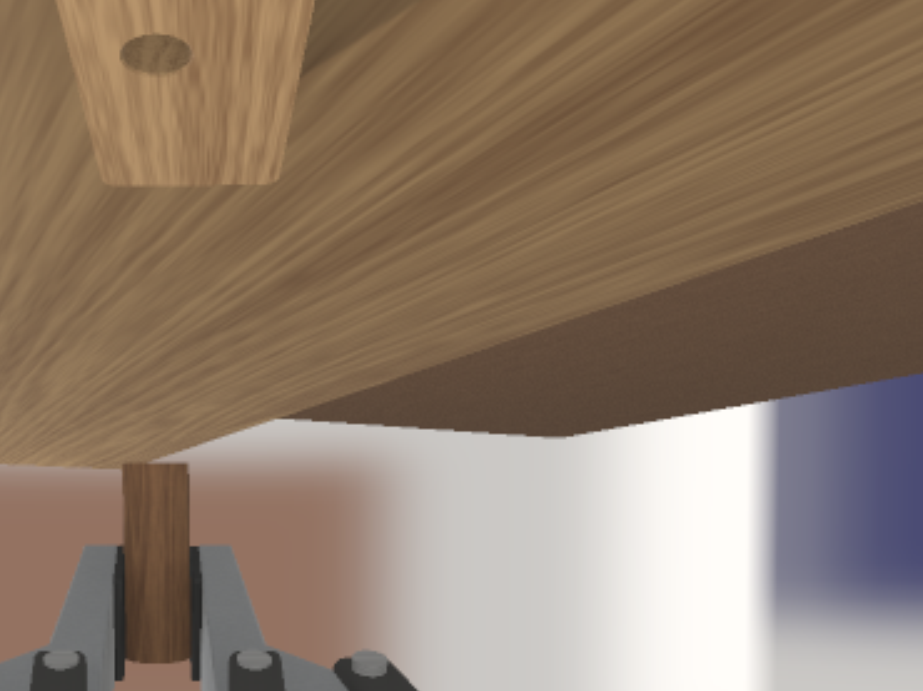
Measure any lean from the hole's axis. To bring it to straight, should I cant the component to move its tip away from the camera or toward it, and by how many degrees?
Tip away from the camera, 6°
